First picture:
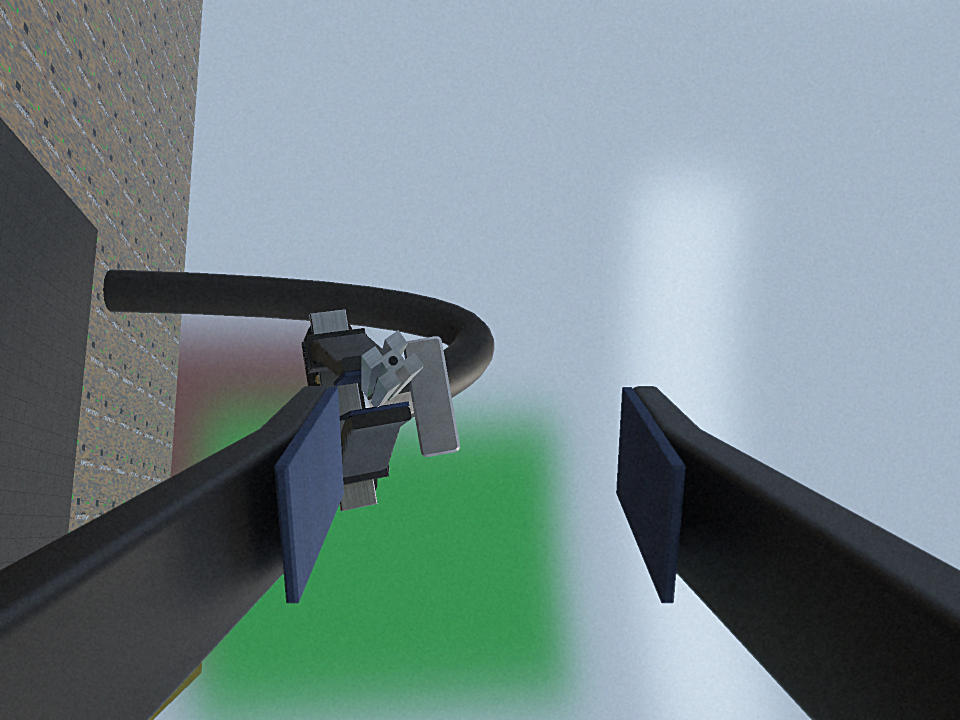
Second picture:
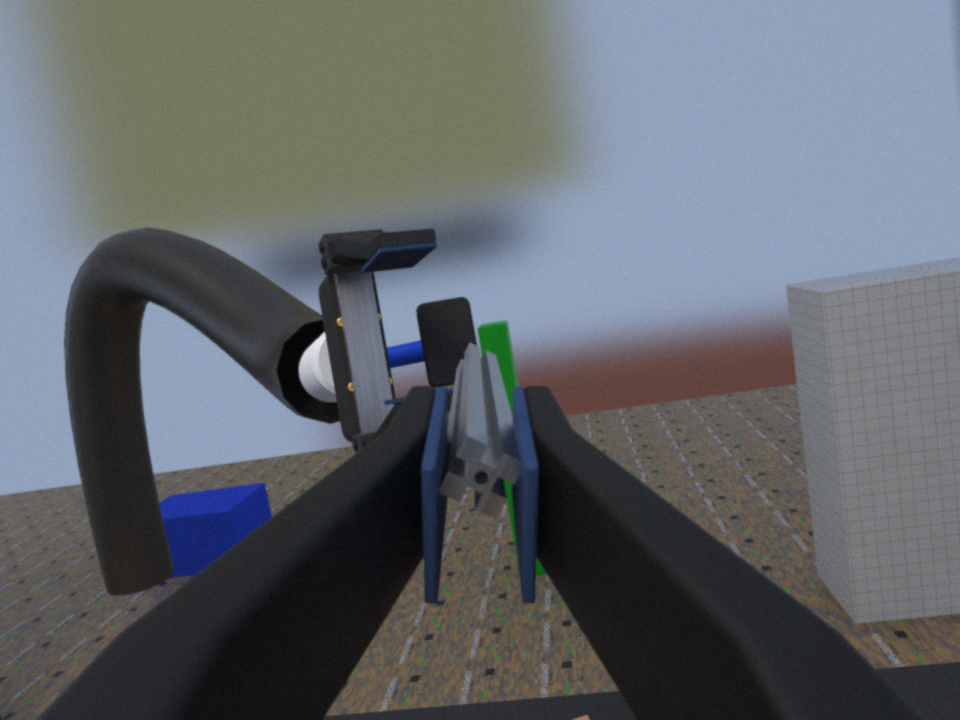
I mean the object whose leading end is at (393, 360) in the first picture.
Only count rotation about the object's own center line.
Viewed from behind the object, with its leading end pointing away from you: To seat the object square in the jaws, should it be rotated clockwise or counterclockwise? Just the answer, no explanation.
counterclockwise
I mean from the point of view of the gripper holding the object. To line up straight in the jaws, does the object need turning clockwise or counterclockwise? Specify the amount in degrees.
counterclockwise, 26°
